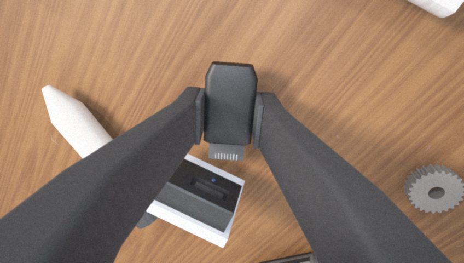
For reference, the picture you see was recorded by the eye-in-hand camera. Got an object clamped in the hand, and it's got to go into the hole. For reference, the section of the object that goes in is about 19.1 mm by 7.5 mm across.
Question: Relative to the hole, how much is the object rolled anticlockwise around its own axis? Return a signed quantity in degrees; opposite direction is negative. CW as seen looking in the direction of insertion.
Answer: 11
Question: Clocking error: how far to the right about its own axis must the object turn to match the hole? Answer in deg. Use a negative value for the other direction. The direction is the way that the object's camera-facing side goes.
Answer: -11
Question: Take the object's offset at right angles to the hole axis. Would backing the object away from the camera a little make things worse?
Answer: Yes
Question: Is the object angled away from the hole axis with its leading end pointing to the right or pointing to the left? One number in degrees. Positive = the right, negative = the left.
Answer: 18
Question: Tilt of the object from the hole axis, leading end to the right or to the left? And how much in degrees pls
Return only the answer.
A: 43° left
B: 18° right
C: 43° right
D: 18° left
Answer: B
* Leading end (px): [226, 156]
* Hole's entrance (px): [209, 187]
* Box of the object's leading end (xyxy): [208, 152, 243, 161]
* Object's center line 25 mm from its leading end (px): [229, 114]
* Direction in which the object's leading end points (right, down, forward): [-0.07, 0.91, 0.41]
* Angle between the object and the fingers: 90°
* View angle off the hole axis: 51°
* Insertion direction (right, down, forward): [-0.37, 0.81, 0.45]
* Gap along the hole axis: 0.0088 m
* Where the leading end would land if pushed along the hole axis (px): [220, 168]
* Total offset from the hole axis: 0.0196 m
